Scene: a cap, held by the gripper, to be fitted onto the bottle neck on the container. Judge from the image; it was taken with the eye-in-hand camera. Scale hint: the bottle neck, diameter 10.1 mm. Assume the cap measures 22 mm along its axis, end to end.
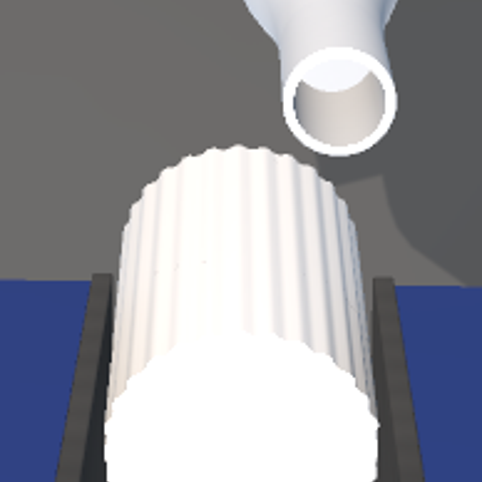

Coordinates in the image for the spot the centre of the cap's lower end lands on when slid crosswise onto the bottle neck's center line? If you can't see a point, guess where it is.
(361, 254)
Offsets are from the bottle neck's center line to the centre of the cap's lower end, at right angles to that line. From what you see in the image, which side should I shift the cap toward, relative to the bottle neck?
The right
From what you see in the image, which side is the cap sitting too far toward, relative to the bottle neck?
The left
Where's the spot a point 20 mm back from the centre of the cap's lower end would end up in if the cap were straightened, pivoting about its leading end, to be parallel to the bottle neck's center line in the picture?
(239, 390)
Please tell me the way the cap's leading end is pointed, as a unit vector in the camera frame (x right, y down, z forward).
[0.00, -0.31, 0.95]
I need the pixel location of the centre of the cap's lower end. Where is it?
(239, 250)
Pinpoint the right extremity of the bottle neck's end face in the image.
(396, 98)
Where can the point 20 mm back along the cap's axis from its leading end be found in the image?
(241, 427)
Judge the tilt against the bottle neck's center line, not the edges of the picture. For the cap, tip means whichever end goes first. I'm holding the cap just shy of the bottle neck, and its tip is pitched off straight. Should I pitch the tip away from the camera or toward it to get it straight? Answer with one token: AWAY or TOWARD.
AWAY
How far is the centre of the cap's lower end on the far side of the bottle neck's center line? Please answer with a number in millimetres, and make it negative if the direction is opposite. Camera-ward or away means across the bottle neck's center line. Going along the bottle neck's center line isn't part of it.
-0.9
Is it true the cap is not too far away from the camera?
Yes
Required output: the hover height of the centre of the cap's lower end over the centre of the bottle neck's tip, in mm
30.5 mm
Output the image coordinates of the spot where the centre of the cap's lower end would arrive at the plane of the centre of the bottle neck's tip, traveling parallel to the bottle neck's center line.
(240, 99)
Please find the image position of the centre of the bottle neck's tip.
(339, 102)
